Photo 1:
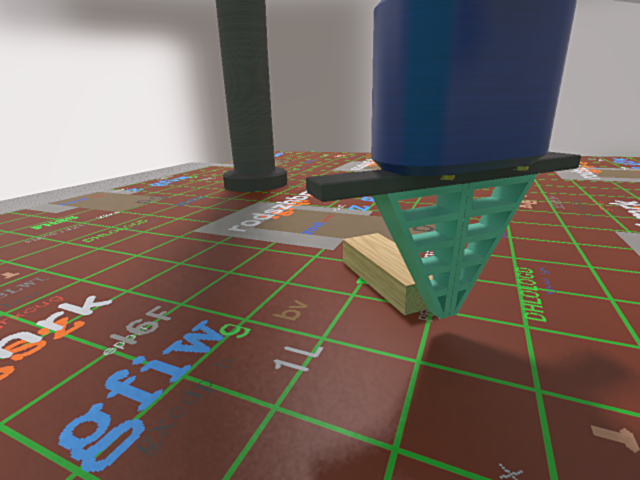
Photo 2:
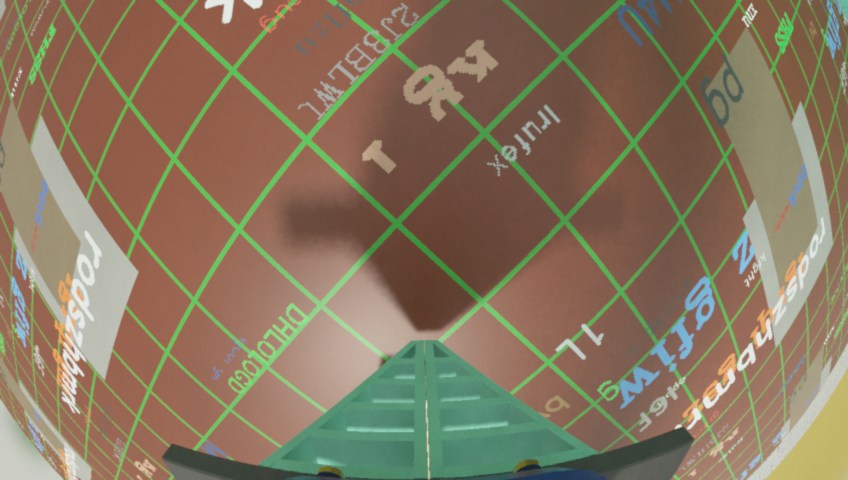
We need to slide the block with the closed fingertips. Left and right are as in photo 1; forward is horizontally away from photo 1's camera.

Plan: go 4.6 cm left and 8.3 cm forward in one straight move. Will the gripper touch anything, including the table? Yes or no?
Yes
